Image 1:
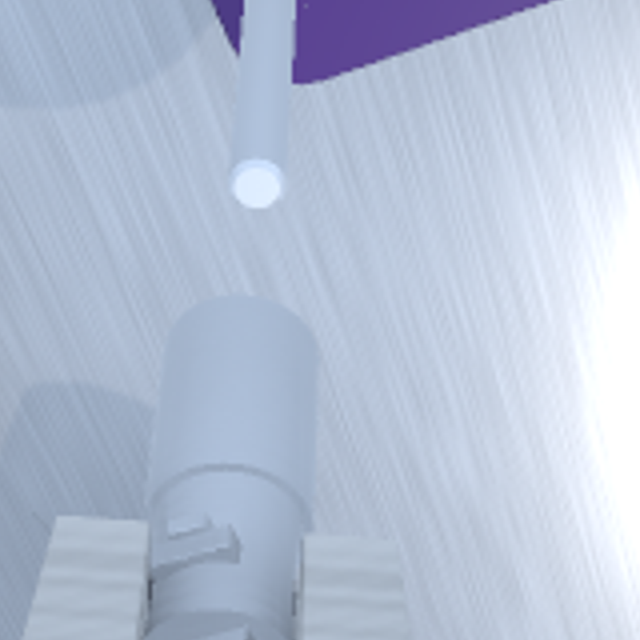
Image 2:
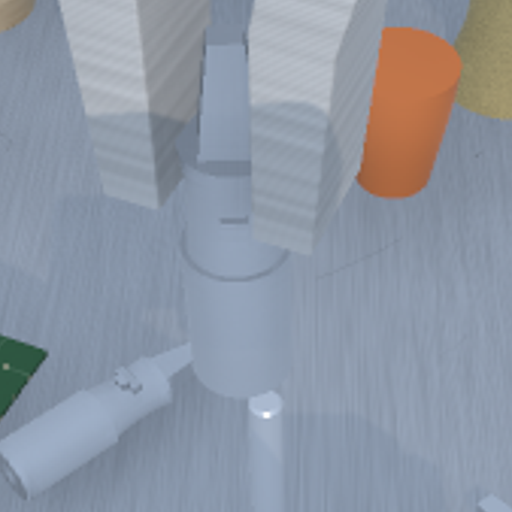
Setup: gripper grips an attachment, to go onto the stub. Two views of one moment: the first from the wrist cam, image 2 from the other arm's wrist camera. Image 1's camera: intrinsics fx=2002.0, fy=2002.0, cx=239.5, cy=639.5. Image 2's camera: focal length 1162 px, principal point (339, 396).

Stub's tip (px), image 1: (256, 188)
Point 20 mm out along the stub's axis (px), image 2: (263, 315)
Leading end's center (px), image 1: (241, 357)
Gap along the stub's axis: 17.5 mm
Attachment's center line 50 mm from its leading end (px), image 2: (226, 63)

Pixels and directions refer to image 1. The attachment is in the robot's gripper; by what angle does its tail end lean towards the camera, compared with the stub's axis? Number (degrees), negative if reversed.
-0.4
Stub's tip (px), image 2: (265, 400)

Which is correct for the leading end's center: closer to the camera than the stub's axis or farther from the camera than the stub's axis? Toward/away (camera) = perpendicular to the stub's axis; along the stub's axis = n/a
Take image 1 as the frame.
Farther
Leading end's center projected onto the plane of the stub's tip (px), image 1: (249, 249)
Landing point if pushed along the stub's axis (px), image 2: (246, 432)
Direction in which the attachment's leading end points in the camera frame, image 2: [-0.03, 0.61, 0.79]
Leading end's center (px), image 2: (242, 359)
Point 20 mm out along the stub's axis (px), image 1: (247, 311)
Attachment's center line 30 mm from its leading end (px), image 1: (223, 583)
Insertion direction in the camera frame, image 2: [-0.04, 0.61, 0.79]

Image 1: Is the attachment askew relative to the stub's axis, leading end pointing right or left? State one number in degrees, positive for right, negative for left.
0.1
